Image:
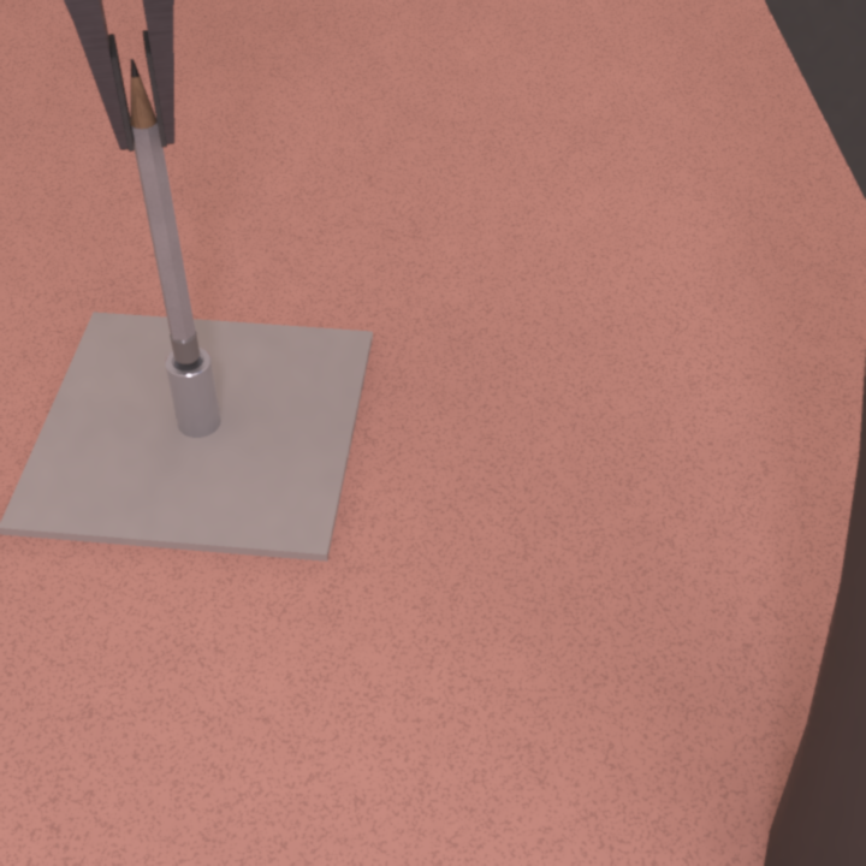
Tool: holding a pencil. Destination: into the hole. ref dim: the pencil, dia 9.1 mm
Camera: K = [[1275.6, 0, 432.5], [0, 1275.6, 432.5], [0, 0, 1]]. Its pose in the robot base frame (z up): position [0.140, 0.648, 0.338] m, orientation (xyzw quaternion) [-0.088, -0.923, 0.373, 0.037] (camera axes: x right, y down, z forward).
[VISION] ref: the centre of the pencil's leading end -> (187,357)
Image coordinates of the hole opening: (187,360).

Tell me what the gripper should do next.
It's lined up and straight, so push it straight in.

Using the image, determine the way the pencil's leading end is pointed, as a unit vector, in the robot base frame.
[0.00, 0.00, -1.00]

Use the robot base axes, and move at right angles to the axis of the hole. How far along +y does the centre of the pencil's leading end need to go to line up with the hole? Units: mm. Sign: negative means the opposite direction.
0.0

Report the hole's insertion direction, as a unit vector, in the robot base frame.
[0.00, 0.00, -1.00]

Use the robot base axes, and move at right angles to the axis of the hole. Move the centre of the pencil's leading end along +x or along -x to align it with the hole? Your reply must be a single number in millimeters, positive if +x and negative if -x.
0.0

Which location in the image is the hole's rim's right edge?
(201,357)

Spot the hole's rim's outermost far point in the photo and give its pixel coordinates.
(186,351)

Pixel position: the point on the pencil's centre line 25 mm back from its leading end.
(177,301)

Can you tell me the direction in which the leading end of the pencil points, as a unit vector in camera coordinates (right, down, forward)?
[0.00, 0.70, 0.72]

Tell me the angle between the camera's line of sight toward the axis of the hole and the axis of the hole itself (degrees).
48

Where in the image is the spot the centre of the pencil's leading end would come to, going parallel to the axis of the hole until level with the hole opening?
(187,360)
